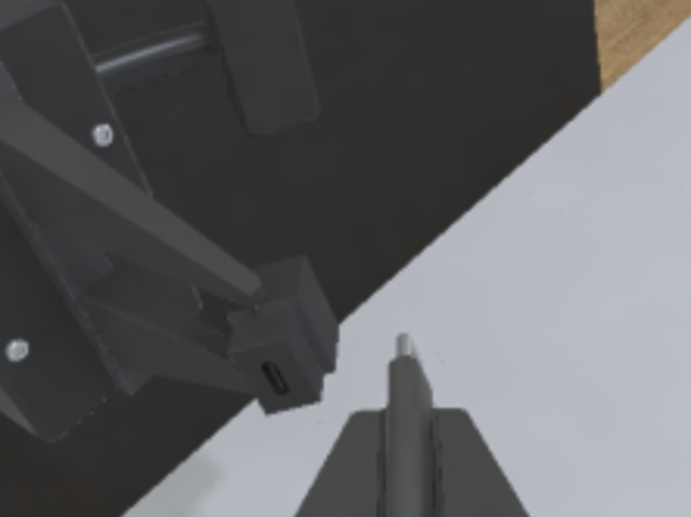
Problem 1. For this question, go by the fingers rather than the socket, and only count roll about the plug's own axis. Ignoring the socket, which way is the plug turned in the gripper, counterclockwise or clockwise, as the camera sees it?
It's turned counterclockwise in the gripper.
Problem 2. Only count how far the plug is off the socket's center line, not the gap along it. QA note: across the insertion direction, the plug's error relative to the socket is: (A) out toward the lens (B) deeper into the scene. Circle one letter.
A
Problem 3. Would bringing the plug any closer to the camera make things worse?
Yes
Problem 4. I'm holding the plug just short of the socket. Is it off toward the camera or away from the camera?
It's off toward the camera.
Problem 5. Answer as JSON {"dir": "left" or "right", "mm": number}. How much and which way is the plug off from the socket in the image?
{"dir": "right", "mm": 22.7}
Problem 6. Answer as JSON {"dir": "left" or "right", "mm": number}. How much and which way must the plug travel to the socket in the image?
{"dir": "left", "mm": 22.7}
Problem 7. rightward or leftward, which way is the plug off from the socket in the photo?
rightward
